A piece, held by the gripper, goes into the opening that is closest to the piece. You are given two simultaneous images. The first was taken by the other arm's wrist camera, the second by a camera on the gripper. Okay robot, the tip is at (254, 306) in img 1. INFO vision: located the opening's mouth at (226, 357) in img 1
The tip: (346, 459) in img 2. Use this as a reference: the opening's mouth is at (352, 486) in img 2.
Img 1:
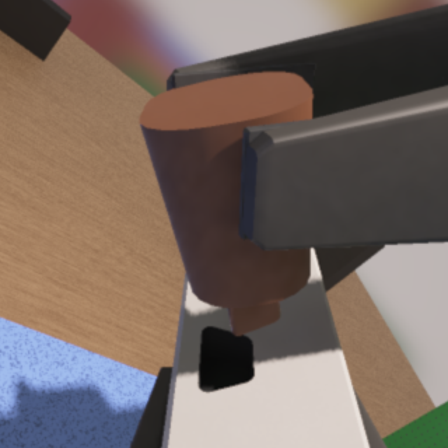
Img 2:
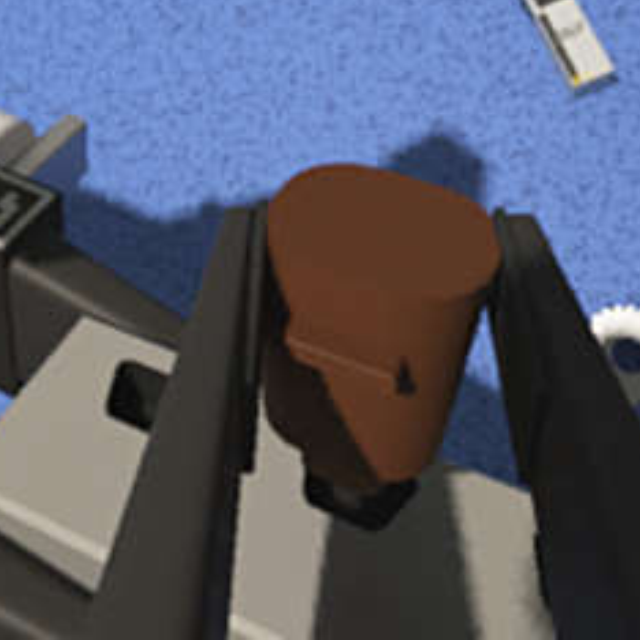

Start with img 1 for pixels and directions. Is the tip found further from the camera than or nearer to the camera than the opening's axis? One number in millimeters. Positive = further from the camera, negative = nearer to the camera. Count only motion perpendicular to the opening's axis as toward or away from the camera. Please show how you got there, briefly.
Img 1: tip at (254, 306), opening at (226, 357)
Img 2: tip at (346, 459), opening at (352, 486)
Let g be the gap along the axis, d the offset away from img 1's camera, and s the offset to the right in img 1
s ≈ 4.3 mm
In img 1 it looks 8.5 mm out along the axis: 0.7 g + 0.72 d - 0.03 s = 8.5
In img 2 it looks -0.9 mm across the axis (right is positive): 0.93 d - 0.37 s = -0.9
Solving: g = 11.6 mm, d = 0.7 mm
Final answer: 0.7
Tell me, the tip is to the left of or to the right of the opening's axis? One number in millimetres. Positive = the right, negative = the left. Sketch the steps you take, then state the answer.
Tip at (254, 306), opening at (226, 357)
Gap along the axis ≈ 11.6 mm
Pushed straight in, it lands at (250, 355)
Its miss has a component of 23.9 px to the right
Scale that way ≈ 5.52 px/mm
Offset = 23.9 / 5.52 = 4.3 mm
Final answer: 4.3
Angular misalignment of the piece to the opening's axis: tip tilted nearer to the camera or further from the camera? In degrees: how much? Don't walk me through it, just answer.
nearer, 1°
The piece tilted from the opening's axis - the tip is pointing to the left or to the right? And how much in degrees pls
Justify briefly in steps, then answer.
Tip at (254, 306)
30 mm back along its center line: (228, 132)
If it were straight, that would be at (266, 131)
The difference has a component of 38.2 px to the left
At about 7.46 px/mm, that's 38.2 / 7.46 = 5.1 mm
Its back end leans asin(5.1 / 30) = 10° that way, so its tip points to the right
Final answer: right, 10°
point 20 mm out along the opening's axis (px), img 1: (229, 266)
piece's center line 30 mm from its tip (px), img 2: (379, 258)
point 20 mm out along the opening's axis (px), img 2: (357, 385)
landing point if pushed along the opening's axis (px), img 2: (343, 516)
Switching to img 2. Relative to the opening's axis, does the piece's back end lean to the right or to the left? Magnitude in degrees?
right, 5°
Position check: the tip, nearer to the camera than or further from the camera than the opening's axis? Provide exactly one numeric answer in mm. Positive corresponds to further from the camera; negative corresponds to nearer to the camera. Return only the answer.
-4.3
